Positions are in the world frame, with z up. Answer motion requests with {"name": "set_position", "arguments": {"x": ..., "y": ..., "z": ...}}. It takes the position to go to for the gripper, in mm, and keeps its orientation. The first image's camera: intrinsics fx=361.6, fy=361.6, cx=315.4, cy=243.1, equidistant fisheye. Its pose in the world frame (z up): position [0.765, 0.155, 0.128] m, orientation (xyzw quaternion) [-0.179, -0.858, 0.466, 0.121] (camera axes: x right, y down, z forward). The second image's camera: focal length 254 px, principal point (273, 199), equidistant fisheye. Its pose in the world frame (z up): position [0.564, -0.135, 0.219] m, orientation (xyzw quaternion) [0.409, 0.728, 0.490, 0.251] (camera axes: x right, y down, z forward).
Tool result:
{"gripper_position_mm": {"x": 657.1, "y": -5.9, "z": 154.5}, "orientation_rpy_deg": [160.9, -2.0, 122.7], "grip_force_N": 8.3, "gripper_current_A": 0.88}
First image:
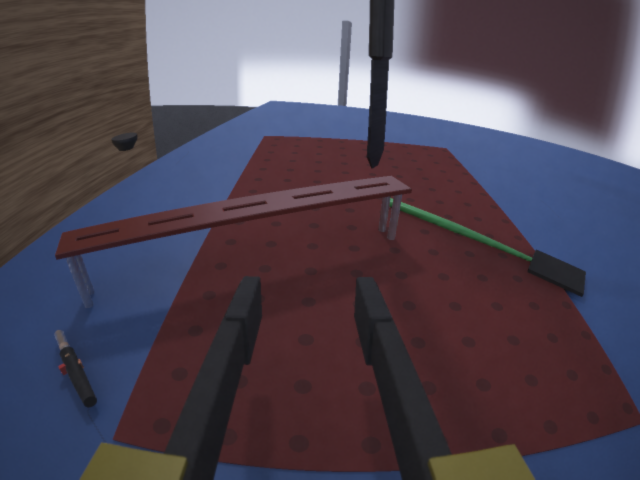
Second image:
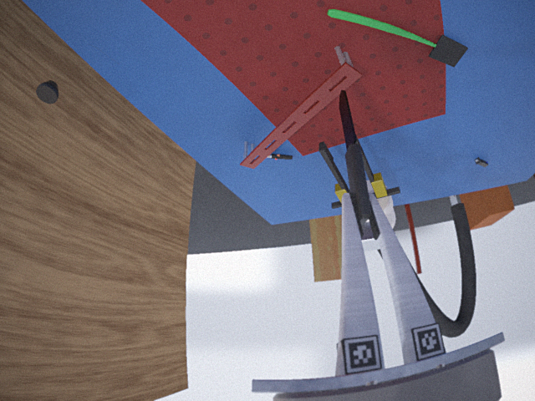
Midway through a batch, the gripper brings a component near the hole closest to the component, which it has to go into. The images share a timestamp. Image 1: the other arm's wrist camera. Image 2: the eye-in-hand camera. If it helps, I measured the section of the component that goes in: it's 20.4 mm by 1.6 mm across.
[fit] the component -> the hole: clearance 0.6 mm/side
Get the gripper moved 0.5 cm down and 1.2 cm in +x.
{"name": "set_position", "arguments": {"x": 669.1, "y": -5.9, "z": 149.5}}
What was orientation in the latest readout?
[160.9, -2.0, 122.7]
